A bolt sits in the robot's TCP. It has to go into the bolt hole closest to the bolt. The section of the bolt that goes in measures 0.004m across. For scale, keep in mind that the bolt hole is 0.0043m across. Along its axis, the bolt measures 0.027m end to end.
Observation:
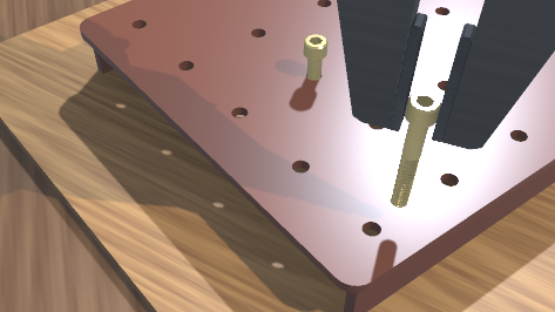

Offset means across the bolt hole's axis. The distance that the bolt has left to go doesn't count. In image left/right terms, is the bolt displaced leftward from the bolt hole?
No
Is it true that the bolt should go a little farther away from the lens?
No
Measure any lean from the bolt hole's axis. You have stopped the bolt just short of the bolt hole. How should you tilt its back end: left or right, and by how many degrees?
Left, 2°
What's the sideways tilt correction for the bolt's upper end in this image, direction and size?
Left, 2°
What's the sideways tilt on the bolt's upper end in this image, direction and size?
Right, 2°
